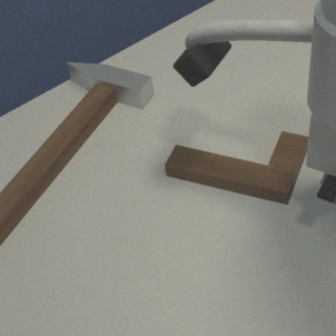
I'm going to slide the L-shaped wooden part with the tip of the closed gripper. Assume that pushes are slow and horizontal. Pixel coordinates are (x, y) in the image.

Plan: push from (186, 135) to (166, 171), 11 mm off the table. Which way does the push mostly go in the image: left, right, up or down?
down

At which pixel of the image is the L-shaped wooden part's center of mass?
(247, 169)

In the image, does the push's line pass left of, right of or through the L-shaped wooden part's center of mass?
Left of it

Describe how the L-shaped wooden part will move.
It slides, and turns counterclockwise by about 25° (seen from above).
